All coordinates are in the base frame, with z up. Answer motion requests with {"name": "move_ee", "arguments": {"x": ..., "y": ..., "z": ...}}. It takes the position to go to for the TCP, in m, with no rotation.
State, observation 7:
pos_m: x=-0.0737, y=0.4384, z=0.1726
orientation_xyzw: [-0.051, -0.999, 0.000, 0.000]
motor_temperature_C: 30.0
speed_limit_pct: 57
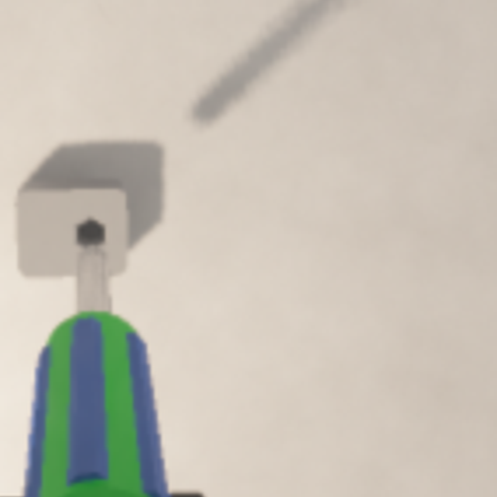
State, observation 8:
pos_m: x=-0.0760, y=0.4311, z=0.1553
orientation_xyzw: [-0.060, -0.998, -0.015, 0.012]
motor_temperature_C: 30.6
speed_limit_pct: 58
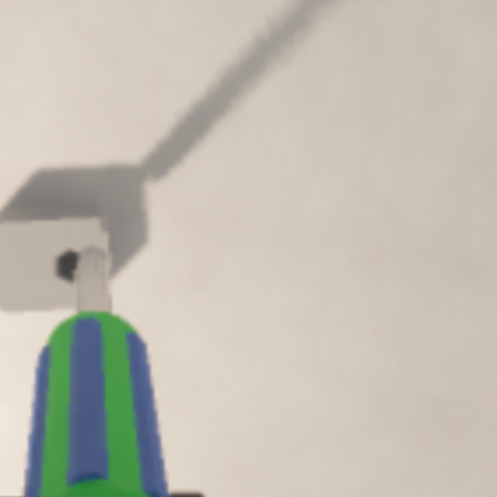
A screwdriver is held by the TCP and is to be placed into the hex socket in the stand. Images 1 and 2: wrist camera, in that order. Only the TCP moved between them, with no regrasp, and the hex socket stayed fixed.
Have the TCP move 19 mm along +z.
{"name": "move_ee", "arguments": {"x": -0.0760, "y": 0.4311, "z": 0.1743}}
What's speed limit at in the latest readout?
58%
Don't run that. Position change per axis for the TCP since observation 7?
x=-0.0023, y=-0.0073, z=-0.0173
